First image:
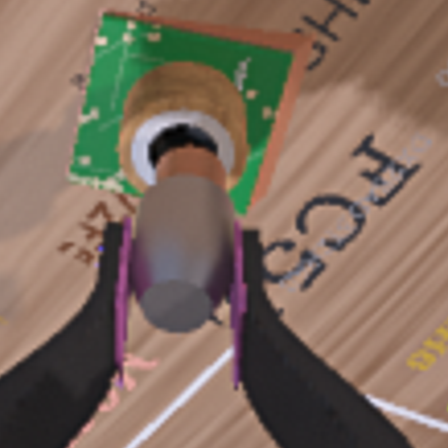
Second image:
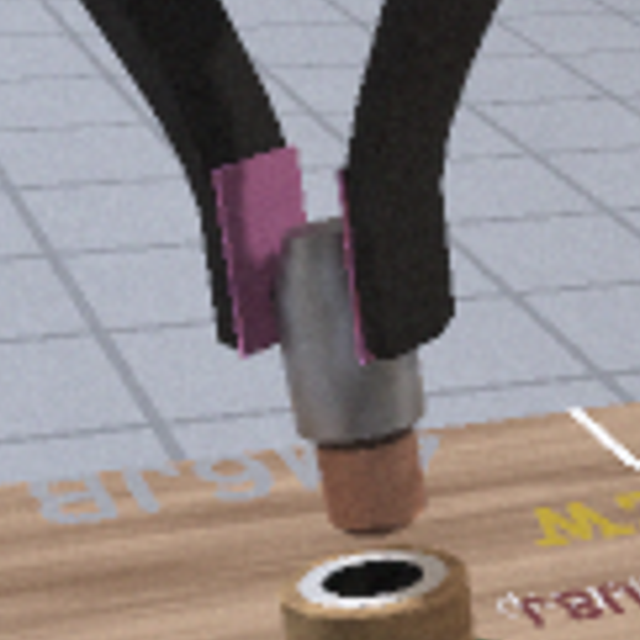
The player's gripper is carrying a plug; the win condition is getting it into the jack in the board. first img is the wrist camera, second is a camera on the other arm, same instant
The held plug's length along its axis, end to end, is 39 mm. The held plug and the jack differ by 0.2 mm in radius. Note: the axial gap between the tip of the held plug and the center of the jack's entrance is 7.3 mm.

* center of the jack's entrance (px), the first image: (182, 154)
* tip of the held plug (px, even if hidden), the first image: (191, 171)
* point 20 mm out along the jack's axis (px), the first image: (180, 213)
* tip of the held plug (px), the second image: (380, 524)
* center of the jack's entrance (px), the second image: (372, 578)
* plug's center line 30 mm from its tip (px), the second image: (339, 296)
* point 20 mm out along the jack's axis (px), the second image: (353, 431)
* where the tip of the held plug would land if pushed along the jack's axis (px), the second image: (387, 577)
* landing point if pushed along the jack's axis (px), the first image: (191, 150)

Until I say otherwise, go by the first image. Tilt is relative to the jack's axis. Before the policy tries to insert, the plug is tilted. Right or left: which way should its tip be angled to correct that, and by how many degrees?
Left, 3 degrees

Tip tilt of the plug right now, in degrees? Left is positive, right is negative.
-3°

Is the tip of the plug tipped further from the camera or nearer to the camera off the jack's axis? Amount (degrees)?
nearer, 1°
